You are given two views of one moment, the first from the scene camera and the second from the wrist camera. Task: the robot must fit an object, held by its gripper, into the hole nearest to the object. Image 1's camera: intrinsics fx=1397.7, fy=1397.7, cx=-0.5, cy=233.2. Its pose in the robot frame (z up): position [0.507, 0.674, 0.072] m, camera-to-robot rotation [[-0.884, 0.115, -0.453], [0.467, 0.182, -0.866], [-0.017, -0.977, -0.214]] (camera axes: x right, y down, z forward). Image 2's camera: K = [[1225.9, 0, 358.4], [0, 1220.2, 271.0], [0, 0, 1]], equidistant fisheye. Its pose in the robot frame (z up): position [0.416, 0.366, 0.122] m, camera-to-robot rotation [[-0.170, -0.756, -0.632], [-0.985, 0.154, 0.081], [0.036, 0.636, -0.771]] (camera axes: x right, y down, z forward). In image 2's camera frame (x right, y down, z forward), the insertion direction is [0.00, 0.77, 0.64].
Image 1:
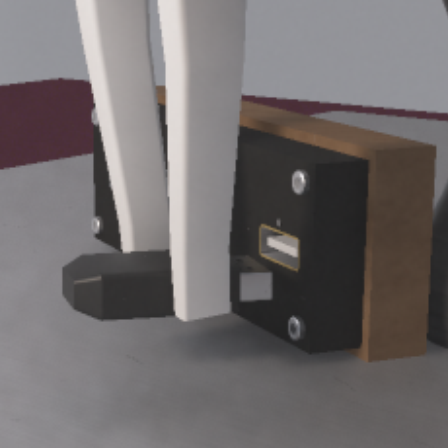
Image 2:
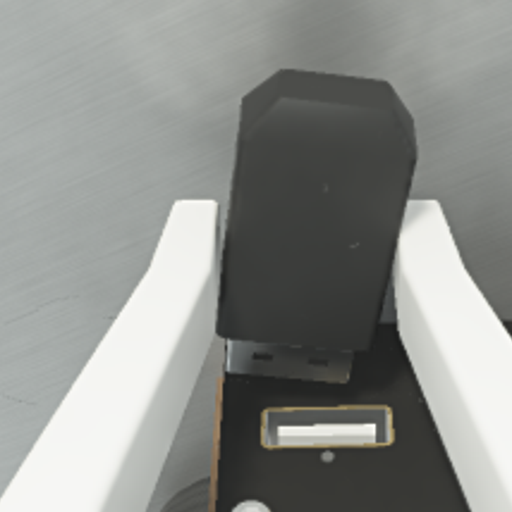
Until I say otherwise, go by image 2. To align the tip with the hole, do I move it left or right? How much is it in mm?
Right, 5.9 mm
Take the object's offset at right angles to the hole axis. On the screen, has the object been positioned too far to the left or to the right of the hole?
It has been positioned too far to the left.
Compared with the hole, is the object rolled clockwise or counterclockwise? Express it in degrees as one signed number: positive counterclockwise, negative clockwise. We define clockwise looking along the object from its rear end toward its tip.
0
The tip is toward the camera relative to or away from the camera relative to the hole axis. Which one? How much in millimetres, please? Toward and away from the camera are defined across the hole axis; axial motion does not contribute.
Away, 6.0 mm
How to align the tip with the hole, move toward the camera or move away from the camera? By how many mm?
Toward, 6.0 mm
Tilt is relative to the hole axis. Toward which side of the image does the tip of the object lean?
Left
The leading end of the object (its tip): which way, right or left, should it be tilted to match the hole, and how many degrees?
Right, 9°
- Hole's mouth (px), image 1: [279, 247]
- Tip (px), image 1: [260, 277]
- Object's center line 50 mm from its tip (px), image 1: [70, 288]
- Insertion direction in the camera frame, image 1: [0.95, -0.08, 0.30]
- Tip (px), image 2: [287, 363]
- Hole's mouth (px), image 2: [327, 426]
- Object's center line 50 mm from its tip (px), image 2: [334, 92]
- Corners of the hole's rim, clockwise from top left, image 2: [265, 410], [387, 408], [390, 443], [264, 445]
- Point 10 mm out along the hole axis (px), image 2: [325, 382]
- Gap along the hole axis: 8.7 mm
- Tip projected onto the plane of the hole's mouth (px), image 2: [289, 401]
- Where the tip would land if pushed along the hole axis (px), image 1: [290, 274]
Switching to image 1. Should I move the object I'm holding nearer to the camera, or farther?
I should move it farther.
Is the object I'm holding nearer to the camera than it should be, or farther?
It's nearer than it should be.
